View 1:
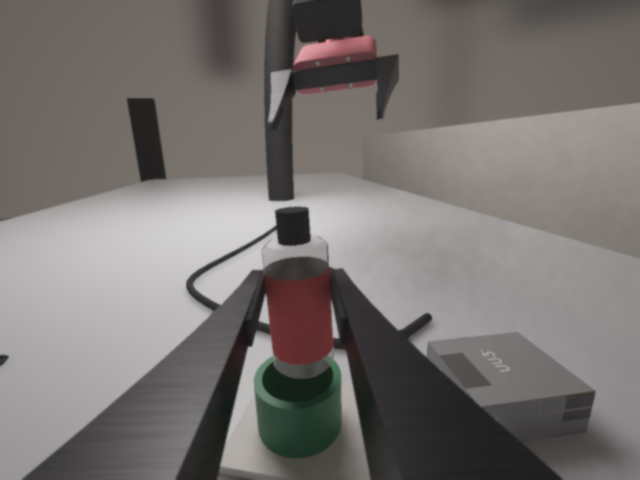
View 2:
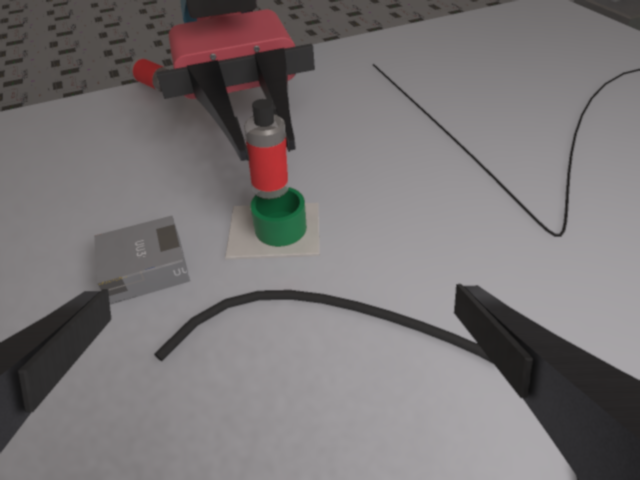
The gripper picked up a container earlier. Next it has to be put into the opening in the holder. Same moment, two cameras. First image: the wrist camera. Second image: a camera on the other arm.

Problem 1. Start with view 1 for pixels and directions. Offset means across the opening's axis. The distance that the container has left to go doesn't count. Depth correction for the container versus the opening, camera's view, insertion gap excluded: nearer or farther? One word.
farther
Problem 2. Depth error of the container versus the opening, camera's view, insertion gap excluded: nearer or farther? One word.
nearer
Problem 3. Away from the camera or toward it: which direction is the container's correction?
Away from the camera.
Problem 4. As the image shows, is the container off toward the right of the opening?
Yes
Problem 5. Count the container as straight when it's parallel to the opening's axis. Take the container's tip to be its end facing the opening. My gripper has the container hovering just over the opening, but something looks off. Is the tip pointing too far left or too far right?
Too far right.
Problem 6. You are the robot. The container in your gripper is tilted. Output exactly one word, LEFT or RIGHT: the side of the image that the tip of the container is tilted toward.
RIGHT
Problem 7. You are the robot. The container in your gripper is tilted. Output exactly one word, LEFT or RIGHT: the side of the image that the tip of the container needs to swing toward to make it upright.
LEFT
